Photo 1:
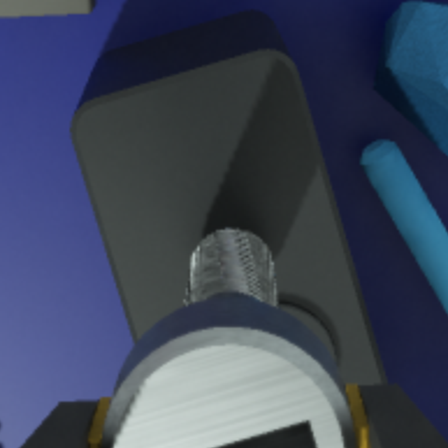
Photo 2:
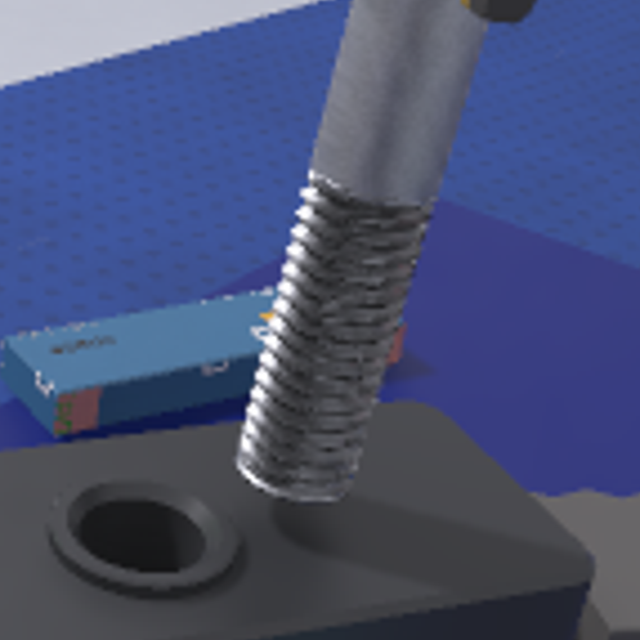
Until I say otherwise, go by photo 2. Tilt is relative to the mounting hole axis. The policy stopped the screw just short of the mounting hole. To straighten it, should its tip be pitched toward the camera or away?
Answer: Its tip should be pitched away from the camera.
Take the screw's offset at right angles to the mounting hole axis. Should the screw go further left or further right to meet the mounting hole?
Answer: left
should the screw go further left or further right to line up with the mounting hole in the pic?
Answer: further left
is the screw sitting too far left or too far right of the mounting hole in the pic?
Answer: too far right
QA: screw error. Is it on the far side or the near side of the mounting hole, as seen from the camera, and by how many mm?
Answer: Far side, 13.2 mm
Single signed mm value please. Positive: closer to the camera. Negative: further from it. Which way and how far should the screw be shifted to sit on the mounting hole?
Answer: 13.2
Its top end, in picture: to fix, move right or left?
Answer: left
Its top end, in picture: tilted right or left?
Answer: right
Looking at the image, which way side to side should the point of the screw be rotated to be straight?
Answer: Right
